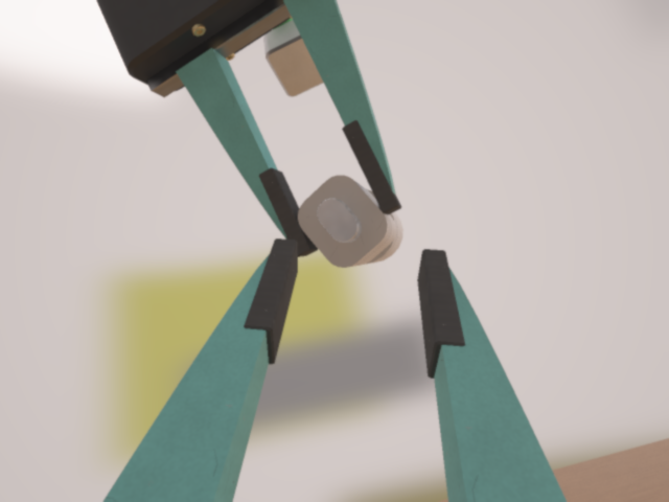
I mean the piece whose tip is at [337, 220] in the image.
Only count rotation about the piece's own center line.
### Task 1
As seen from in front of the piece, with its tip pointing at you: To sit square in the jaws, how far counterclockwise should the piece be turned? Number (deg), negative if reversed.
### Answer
-15.2

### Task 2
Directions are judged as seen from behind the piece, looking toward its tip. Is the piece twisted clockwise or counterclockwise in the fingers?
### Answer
Clockwise

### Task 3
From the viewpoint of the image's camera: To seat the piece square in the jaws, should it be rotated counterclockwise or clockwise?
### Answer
Clockwise

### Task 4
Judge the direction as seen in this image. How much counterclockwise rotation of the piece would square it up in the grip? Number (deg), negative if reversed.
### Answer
-15.2
